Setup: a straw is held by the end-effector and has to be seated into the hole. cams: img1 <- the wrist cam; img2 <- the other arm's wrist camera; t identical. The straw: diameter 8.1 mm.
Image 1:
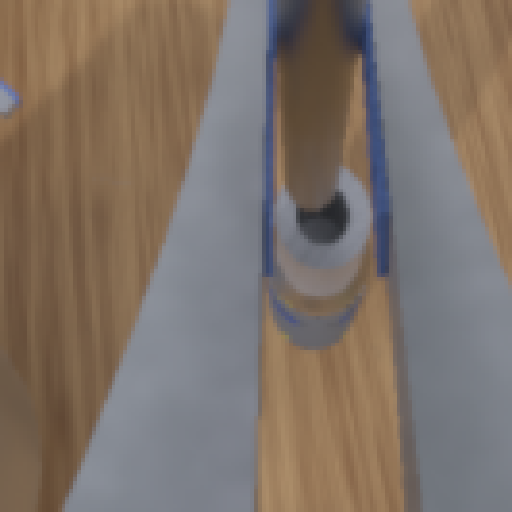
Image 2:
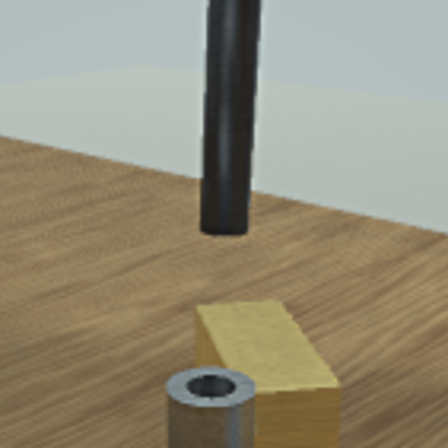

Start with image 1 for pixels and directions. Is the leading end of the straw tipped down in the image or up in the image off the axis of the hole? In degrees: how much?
2° up
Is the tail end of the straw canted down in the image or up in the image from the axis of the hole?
Down
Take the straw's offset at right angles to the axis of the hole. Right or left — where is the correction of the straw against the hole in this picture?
Right
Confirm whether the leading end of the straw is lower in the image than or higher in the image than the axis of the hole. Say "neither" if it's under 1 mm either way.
neither
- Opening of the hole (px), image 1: x=323, y=214
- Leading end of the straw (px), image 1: x=311, y=178
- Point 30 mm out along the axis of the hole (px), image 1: x=327, y=175
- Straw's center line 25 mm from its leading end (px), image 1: x=312, y=145
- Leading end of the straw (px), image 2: x=223, y=230
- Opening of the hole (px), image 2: x=211, y=386
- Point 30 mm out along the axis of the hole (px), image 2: x=213, y=223
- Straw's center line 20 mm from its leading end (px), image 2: x=229, y=105
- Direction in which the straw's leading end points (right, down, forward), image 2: [-0.03, 0.92, 0.38]
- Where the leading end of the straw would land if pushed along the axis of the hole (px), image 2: x=221, y=390
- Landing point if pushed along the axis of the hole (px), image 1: x=308, y=216
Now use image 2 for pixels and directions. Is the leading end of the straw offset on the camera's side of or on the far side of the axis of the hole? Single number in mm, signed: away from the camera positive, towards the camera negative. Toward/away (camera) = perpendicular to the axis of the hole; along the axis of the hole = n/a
-1.7
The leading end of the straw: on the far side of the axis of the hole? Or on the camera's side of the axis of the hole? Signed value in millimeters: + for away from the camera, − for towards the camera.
-1.7
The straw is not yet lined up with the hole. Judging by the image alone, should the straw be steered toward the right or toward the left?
Toward the left
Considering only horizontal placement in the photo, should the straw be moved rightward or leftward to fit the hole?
It should be moved leftward.
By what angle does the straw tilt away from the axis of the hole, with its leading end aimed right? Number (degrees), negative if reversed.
-2
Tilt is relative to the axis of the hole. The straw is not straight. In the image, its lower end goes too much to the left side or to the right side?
left
